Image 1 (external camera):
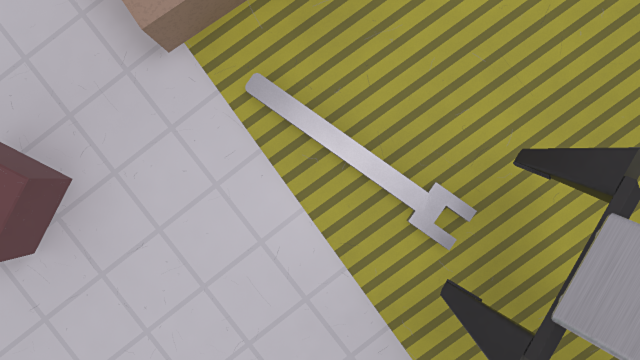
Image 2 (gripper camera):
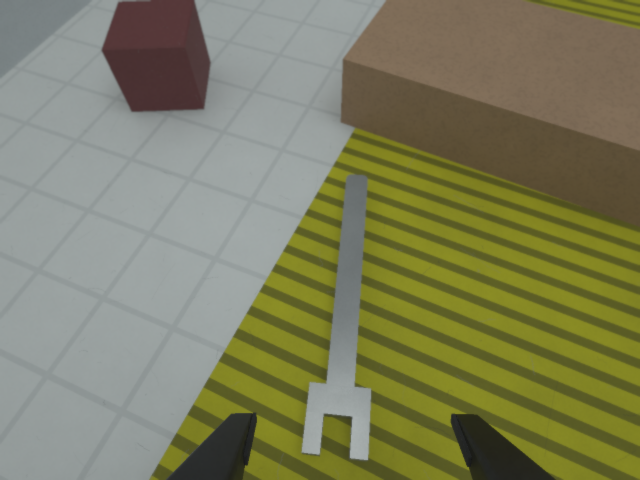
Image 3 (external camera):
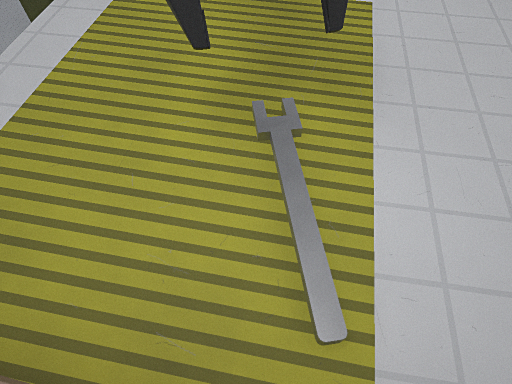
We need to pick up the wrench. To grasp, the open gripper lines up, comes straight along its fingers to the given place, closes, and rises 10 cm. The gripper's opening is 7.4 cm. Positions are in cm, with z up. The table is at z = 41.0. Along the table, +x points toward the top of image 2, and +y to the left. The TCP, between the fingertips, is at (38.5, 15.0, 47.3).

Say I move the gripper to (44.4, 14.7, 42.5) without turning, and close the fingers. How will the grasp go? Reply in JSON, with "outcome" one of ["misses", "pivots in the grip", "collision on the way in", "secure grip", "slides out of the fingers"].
{"outcome": "misses"}

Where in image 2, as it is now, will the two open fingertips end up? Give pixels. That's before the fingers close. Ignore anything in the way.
(283, 318) and (419, 318)

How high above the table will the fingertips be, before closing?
1.5 cm

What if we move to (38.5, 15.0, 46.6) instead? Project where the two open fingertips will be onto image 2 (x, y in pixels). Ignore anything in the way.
(259, 419) and (447, 420)

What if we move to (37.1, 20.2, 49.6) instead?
(82, 453) and (311, 454)
